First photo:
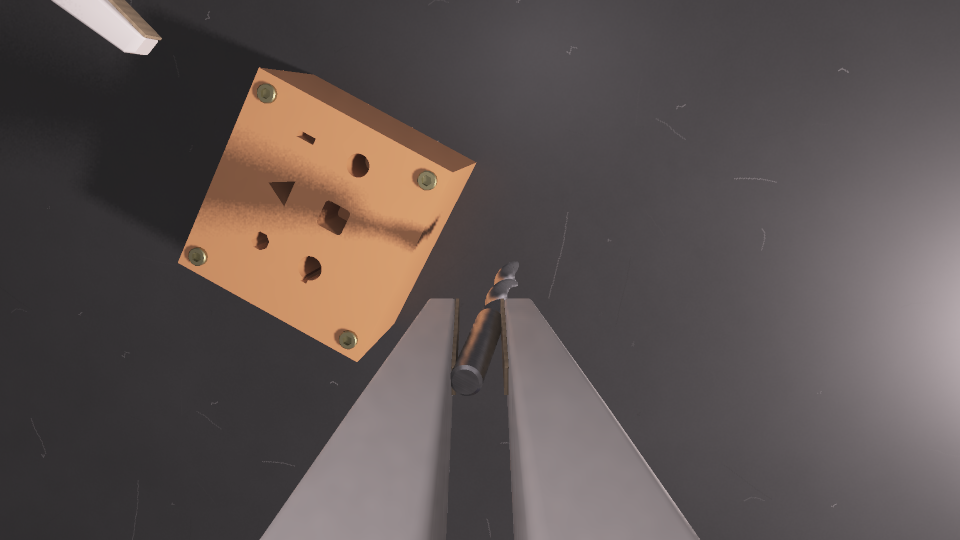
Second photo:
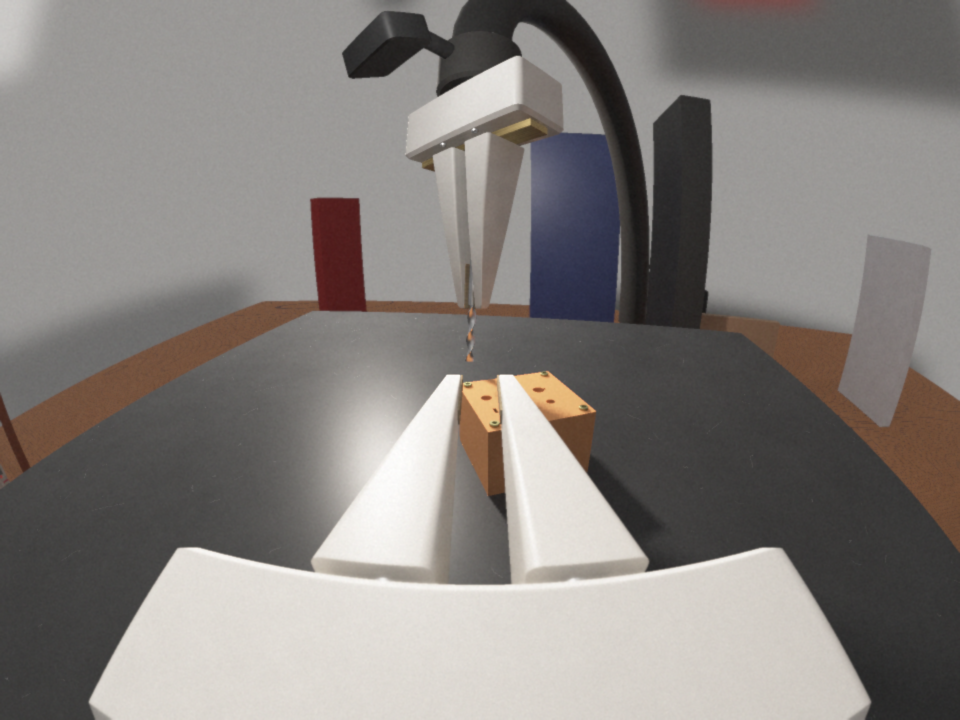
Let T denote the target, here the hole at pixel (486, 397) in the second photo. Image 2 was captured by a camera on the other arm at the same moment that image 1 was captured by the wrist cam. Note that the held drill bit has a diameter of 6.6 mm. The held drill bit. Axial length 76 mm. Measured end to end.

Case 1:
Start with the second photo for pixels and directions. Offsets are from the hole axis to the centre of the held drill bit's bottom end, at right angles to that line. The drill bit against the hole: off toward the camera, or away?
away

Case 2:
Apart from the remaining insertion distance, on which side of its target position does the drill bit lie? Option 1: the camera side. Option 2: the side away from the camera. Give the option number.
2

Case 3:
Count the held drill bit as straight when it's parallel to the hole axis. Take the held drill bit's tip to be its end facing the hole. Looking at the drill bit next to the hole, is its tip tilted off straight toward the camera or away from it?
Its tip is tilted off toward the camera.

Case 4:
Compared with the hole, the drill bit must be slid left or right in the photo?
Right

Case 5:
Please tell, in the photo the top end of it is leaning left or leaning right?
right

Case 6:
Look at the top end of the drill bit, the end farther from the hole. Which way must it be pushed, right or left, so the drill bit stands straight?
Left
